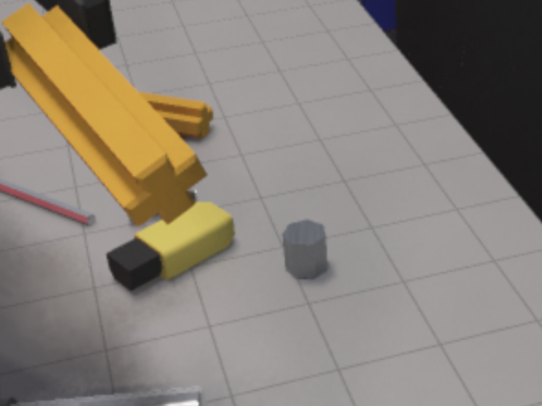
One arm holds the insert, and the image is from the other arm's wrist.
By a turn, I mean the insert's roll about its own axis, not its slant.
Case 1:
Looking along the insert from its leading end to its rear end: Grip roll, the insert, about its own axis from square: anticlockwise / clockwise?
anticlockwise

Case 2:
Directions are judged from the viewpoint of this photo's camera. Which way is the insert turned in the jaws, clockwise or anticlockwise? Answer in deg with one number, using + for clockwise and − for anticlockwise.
-17
